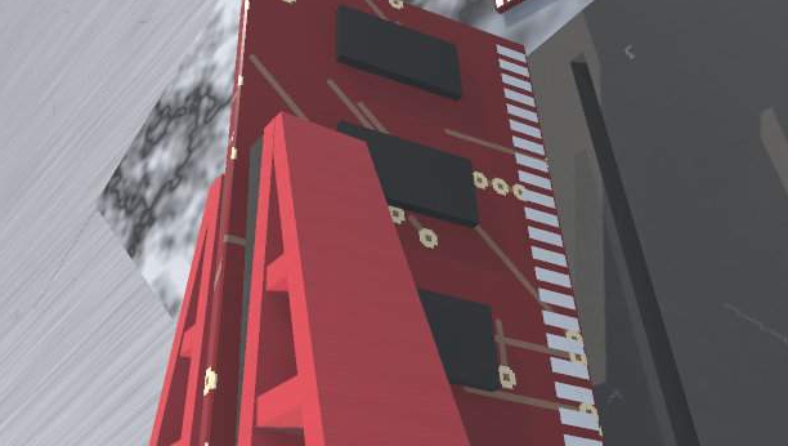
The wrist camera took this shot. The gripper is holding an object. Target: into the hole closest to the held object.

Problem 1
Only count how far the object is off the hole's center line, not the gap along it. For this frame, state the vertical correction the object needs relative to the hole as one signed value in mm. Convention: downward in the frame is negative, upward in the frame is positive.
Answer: +2 mm
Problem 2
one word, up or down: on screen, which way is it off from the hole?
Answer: down
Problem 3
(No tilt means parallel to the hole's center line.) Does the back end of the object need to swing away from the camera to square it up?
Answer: No
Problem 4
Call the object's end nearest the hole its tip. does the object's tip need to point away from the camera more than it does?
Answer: yes
